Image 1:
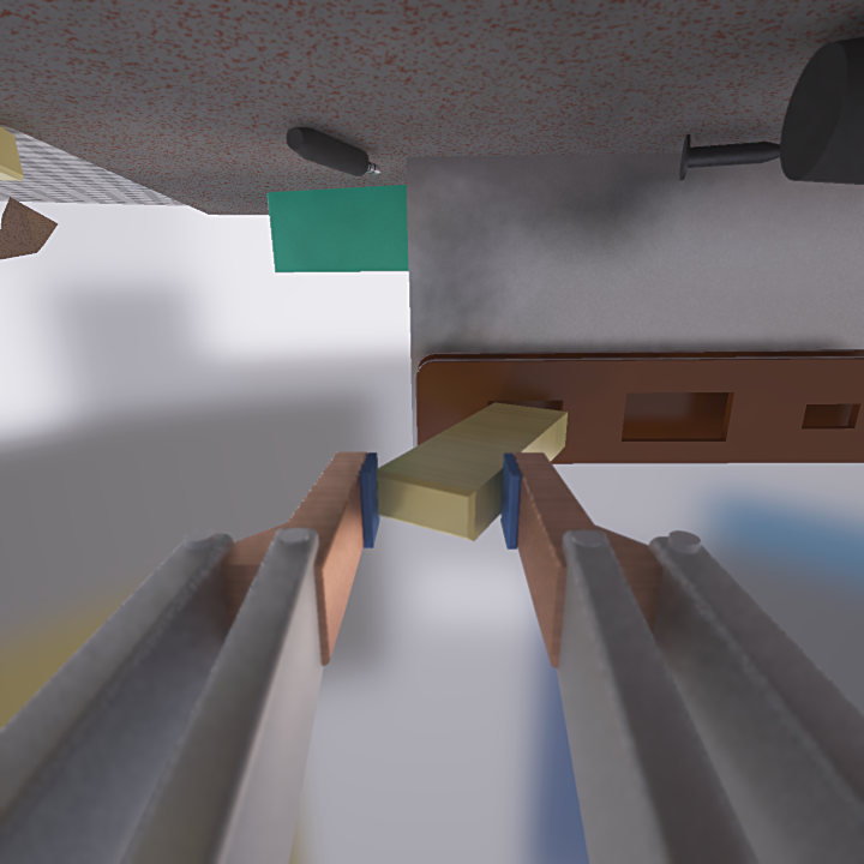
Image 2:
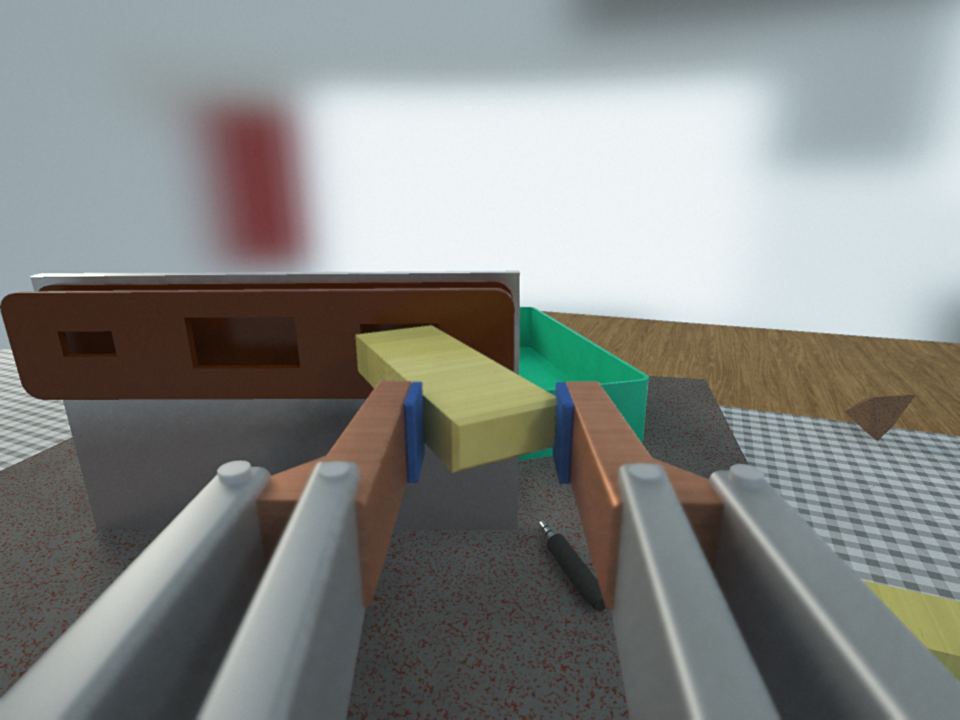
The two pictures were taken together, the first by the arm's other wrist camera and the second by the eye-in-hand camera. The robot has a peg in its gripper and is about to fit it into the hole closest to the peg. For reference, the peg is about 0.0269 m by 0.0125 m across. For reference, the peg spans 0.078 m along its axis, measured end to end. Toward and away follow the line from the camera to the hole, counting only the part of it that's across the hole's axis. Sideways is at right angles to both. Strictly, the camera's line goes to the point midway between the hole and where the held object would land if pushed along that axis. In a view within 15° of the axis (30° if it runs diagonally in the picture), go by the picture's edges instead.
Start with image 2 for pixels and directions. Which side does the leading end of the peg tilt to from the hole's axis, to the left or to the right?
Left

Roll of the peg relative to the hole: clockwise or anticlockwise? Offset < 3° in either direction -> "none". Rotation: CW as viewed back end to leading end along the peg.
none

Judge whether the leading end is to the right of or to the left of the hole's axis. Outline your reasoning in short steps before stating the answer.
Leading end at (394, 346), hole at (400, 342)
Gap along the axis ≈ 6.0 mm
Pushed straight in, it lands at (397, 342)
Its miss has a component of 2.8 px to the left
Scale that way ≈ 2.86 px/mm
Offset = 2.8 / 2.86 = 1.0 mm
So: Left
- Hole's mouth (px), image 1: (524, 418)
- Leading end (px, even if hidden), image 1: (530, 423)
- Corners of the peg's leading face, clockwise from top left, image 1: (499, 405), (565, 414), (562, 441), (498, 431)
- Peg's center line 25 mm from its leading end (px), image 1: (504, 442)
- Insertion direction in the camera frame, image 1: [0.02, -0.30, 0.95]
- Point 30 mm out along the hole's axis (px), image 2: (384, 369)
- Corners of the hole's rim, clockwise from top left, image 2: (359, 324), (439, 323), (440, 360), (362, 360)
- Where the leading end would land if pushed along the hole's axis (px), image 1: (527, 418)

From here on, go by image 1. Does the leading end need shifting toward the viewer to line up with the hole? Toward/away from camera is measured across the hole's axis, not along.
Yes

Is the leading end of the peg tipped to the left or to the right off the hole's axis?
Right
